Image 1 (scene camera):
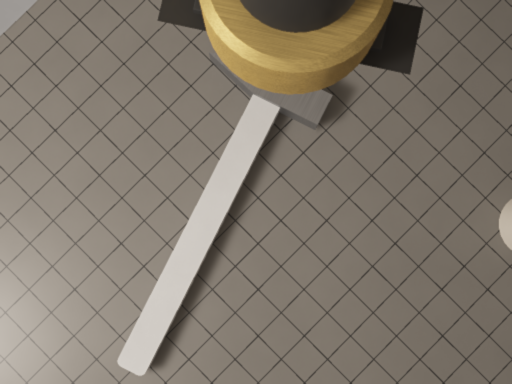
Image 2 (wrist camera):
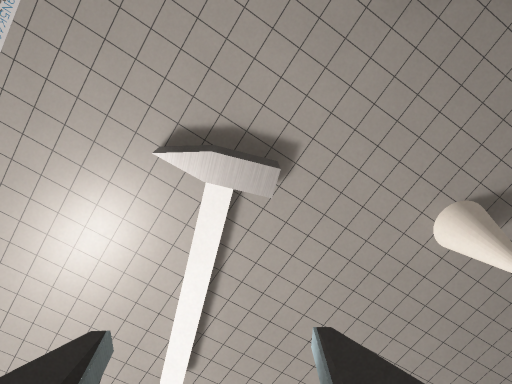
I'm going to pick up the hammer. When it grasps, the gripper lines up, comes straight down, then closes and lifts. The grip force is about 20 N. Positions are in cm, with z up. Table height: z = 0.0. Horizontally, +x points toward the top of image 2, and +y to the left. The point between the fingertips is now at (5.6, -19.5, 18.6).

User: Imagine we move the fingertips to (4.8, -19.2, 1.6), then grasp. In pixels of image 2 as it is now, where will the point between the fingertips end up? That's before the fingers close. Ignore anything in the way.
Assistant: (228, 190)

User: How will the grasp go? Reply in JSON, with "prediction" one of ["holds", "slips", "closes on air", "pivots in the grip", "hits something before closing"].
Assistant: {"prediction": "hits something before closing"}

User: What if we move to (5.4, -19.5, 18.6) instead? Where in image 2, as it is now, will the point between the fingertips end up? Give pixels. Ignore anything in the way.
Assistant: (213, 343)

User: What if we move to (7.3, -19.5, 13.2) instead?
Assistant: (221, 221)

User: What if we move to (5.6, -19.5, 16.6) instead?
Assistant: (217, 299)
